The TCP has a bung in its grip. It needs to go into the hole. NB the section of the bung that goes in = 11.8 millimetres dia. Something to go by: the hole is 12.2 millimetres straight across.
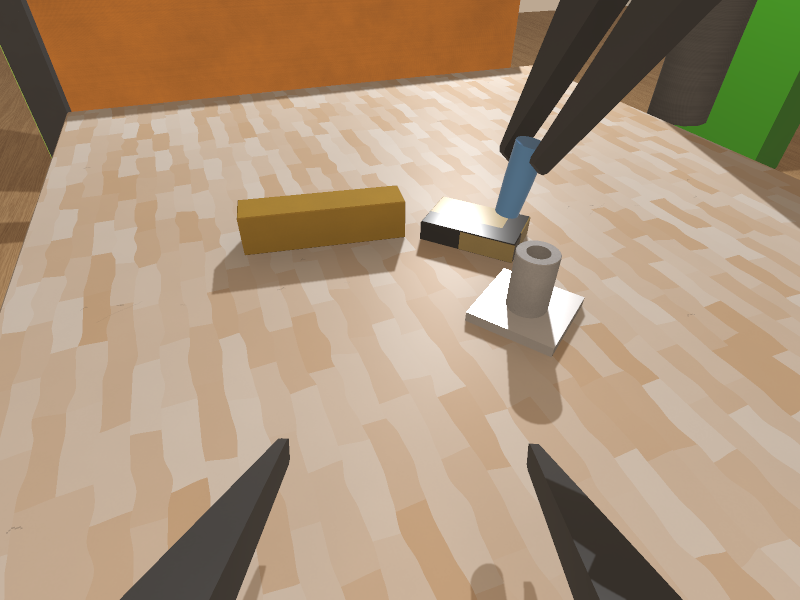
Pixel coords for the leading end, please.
[506, 212]
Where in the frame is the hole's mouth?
[538, 252]
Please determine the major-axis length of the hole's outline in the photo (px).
25 px
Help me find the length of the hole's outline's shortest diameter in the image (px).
13 px
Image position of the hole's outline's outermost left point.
[526, 250]
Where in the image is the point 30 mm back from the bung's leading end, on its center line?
[531, 144]
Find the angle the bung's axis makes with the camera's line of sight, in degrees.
64 degrees
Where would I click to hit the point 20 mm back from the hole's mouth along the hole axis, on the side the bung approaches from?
[547, 216]
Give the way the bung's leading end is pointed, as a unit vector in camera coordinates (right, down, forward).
[-0.18, 0.75, 0.63]
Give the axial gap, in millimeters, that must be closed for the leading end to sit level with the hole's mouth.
31.8 mm
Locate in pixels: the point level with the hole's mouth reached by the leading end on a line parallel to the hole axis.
[496, 273]
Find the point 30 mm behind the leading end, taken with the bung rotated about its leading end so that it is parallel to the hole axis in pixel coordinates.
[518, 142]
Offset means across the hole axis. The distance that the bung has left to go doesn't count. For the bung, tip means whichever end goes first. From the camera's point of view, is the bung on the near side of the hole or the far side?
The near side.
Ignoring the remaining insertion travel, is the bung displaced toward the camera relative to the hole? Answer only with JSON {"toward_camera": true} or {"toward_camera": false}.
{"toward_camera": true}
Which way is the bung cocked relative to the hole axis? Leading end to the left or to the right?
left
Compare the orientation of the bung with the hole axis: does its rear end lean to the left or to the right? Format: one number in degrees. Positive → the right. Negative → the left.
+9
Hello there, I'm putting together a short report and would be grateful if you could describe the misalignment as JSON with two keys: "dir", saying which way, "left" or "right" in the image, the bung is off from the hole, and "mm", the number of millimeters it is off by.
{"dir": "left", "mm": 17.4}
